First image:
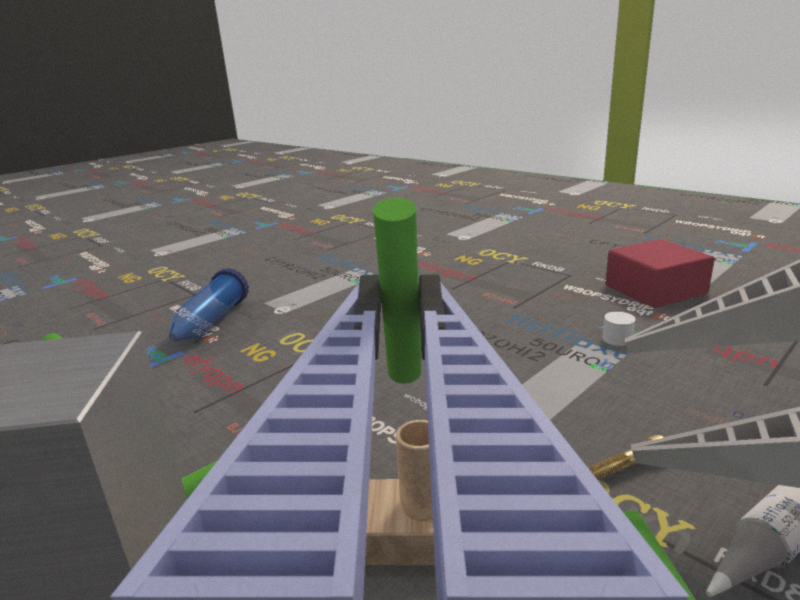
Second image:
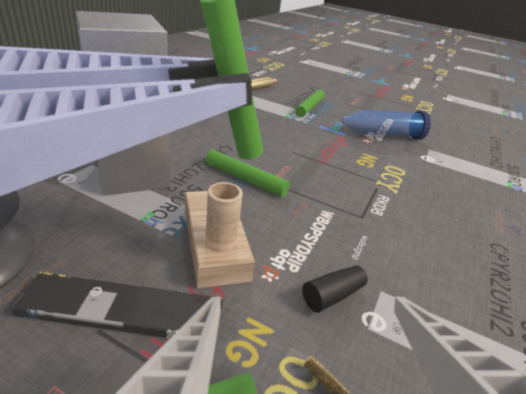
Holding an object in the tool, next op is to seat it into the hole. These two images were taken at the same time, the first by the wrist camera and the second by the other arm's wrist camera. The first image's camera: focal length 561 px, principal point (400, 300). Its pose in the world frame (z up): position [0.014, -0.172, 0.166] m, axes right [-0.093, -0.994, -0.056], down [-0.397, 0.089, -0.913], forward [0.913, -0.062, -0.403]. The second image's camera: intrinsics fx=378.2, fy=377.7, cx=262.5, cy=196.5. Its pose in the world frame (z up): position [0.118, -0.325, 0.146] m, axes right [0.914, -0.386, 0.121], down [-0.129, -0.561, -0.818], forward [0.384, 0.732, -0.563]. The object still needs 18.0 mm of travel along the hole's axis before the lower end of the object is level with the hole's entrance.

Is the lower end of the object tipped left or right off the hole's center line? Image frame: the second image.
right

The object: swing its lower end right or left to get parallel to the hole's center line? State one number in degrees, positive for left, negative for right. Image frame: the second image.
16

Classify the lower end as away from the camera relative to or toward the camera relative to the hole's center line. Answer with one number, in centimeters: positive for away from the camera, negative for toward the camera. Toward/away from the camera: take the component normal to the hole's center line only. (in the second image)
0.72

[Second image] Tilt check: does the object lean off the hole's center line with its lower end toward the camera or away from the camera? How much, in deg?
away, 6°

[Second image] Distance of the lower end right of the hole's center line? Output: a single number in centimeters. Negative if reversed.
0.99

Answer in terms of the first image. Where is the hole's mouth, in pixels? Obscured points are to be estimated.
(419, 433)

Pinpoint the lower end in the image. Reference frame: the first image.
(404, 370)

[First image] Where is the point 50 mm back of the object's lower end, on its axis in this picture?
(397, 254)

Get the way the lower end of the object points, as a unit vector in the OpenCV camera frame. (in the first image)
[0.05, 0.75, 0.65]

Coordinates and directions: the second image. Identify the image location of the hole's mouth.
(225, 191)

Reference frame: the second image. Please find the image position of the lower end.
(250, 152)

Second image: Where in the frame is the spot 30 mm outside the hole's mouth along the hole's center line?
(229, 132)

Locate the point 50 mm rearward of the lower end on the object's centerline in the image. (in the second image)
(226, 41)

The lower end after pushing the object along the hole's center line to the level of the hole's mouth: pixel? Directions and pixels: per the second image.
(246, 185)

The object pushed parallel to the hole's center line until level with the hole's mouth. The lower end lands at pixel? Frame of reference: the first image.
(407, 413)

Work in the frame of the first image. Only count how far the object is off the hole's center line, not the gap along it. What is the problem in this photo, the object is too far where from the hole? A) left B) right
A

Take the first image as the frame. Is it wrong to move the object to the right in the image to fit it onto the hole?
No
